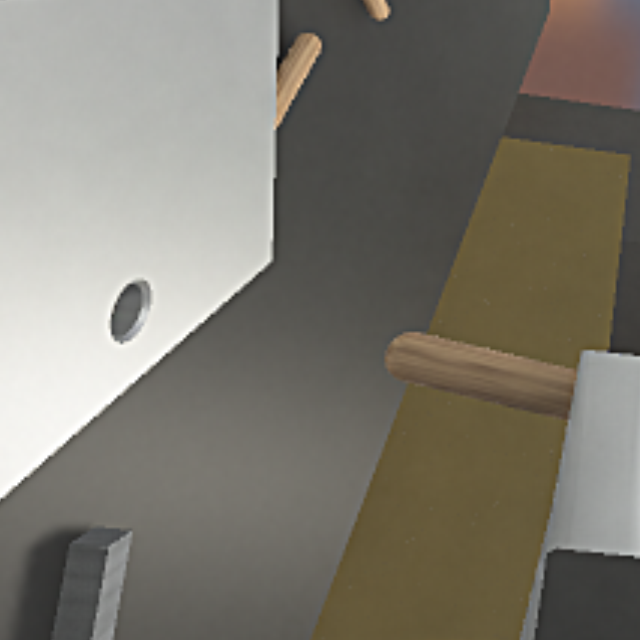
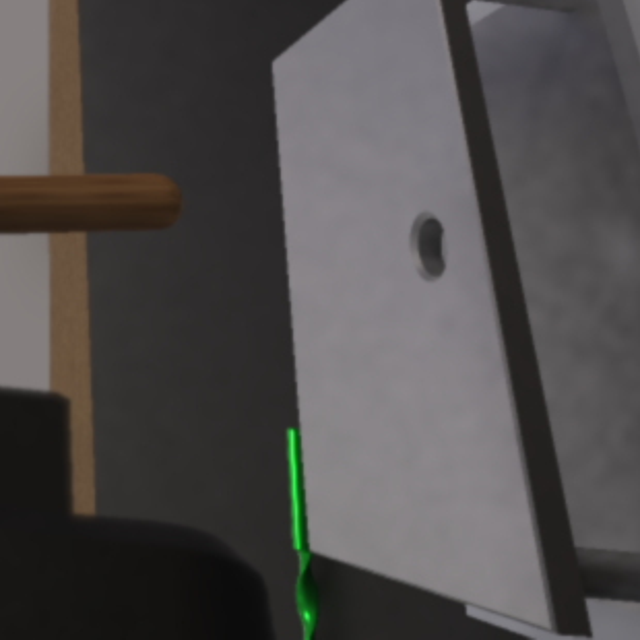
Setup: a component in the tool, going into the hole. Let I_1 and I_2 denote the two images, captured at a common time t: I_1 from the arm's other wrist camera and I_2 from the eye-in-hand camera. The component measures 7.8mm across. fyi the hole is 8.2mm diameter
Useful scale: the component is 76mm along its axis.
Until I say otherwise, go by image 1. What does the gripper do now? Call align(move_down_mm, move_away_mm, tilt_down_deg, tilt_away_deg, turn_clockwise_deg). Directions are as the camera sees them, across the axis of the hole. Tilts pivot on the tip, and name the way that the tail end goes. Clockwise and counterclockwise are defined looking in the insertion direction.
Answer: align(-1.4, -3.0, -6, 5, 0)

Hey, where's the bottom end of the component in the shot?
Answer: (388, 351)

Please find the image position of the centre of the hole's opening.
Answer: (131, 310)

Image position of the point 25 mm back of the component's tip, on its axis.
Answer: (536, 386)

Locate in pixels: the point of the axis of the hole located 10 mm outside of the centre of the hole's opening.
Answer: (197, 318)

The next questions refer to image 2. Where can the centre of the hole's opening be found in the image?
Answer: (427, 246)

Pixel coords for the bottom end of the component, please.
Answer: (180, 201)

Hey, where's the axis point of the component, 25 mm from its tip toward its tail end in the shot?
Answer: (11, 204)

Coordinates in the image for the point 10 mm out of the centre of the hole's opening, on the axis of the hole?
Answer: (364, 239)

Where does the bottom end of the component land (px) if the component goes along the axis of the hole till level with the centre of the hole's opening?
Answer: (436, 231)

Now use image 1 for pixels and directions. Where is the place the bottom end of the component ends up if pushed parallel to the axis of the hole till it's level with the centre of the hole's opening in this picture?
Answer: (139, 321)
